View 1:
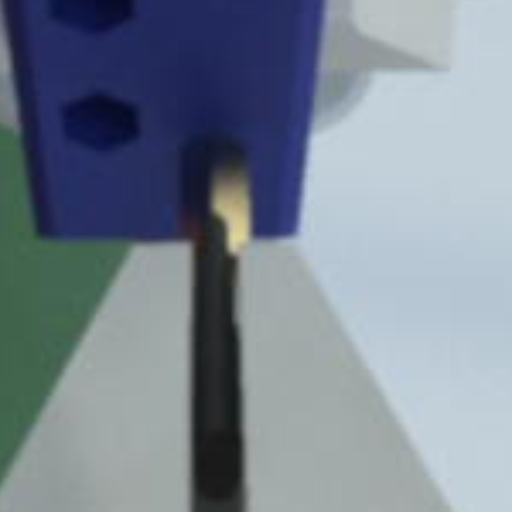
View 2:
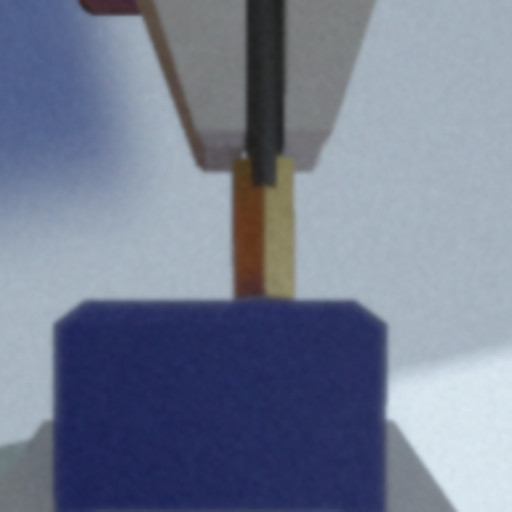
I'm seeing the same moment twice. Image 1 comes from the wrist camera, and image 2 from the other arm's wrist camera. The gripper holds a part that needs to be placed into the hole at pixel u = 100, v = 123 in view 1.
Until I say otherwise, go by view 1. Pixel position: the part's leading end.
(212, 157)

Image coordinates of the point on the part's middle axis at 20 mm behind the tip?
(215, 339)

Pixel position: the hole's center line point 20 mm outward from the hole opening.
(92, 304)

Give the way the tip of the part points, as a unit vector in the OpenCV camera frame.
[0.00, -0.81, 0.59]

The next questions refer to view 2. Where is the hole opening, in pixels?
(160, 327)

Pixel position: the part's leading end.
(263, 301)

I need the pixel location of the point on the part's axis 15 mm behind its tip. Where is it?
(261, 146)

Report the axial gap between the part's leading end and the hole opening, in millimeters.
2

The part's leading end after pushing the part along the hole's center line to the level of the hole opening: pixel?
(263, 324)

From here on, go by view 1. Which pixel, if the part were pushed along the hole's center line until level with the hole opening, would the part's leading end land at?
(212, 139)

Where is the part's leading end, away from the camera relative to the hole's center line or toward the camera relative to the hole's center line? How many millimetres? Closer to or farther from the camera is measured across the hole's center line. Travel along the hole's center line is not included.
2 mm away

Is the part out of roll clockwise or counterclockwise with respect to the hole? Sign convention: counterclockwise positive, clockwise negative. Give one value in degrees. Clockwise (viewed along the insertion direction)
1

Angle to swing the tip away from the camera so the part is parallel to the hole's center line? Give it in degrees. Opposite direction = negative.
-1

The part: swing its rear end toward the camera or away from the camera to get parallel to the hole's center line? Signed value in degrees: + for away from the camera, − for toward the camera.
1
